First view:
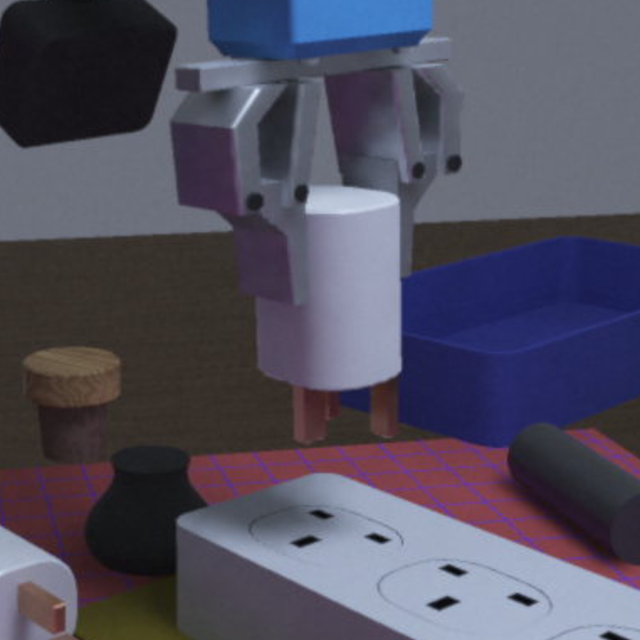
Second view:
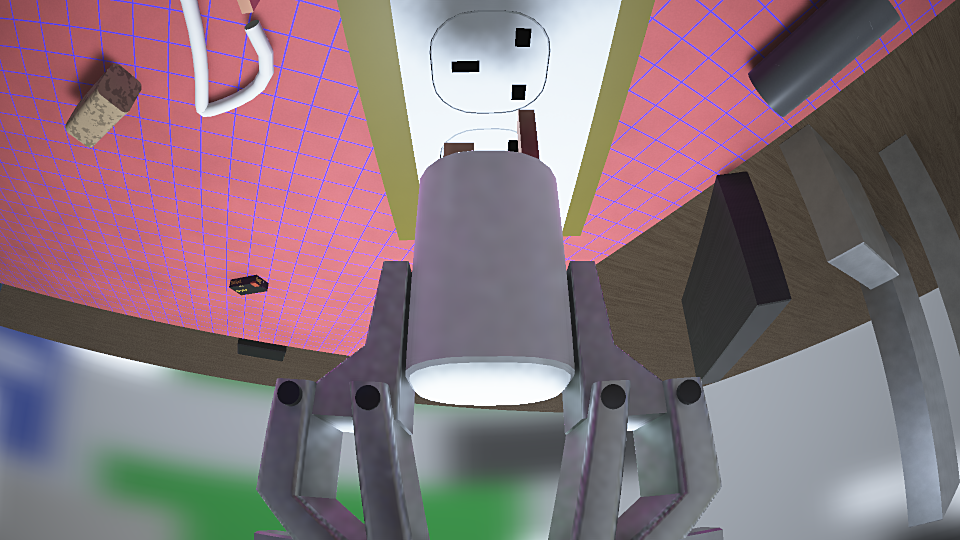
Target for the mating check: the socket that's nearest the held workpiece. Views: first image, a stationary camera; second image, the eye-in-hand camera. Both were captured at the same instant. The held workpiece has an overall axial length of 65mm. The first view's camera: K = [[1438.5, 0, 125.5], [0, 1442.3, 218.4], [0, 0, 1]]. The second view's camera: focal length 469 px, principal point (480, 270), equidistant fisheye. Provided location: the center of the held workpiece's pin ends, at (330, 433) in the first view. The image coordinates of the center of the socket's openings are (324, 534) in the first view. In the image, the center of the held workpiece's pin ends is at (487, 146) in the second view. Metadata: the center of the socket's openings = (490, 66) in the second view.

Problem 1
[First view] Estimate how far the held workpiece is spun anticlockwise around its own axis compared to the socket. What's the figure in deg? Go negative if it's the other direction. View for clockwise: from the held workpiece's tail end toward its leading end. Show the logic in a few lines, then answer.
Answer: Across its leading end, its midline runs from (299, 443) to (359, 423)
Matched to the socket, that would run from (299, 443) to (359, 423)
So it's rolled about 0°
So: 0
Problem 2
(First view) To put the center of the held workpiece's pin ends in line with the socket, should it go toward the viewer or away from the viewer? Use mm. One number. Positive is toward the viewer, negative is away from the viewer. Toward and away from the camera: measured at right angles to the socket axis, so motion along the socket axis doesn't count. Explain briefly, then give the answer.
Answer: The first view: leading end at (330, 433), socket at (324, 534)
The second view: leading end at (487, 146), socket at (490, 66)
Let g be the gap along the axis, d the offset away from the first view's camera, and s the offset to the right in the first view
s ≈ 1.0 mm
In the first view it looks 27.0 mm out along the axis: 0.92 g + 0.39 d = 27.0
In the second view it looks 21.6 mm out along the axis: 0.62 g - 0.51 d + 0.6 s = 21.6
Solving: g = 30.9 mm, d = -3.6 mm
So: -3.6
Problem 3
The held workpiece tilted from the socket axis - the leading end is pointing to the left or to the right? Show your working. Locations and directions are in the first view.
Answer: Leading end at (330, 433)
50 mm back along its center line: (326, 253)
If it were straight, that would be at (333, 252)
The difference has a component of 6.6 px to the left
At about 3.81 px/mm, that's 6.6 / 3.81 = 1.7 mm
Its tail end leans asin(1.7 / 50) = 2° that way, so its leading end points to the right
So: Right
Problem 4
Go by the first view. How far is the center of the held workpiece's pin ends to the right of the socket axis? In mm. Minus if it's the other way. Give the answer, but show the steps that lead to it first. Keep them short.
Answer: Leading end at (330, 433), socket at (324, 534)
Gap along the axis ≈ 30.9 mm
Pushed straight in, it lands at (328, 540)
Its miss has a component of 3.7 px to the right
Scale that way ≈ 3.65 px/mm
Offset = 3.7 / 3.65 = 1.0 mm
So: 1.0
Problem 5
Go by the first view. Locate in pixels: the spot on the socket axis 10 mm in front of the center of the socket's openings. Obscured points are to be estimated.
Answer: (325, 500)
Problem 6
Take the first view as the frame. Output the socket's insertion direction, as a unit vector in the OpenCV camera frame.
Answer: [0.01, 0.98, 0.18]
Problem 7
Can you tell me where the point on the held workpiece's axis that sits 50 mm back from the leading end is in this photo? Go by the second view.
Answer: (489, 319)
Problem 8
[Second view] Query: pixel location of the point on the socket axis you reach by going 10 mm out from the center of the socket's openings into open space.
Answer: (491, 86)
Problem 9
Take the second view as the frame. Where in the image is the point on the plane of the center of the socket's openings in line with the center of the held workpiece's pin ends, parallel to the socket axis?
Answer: (483, 74)
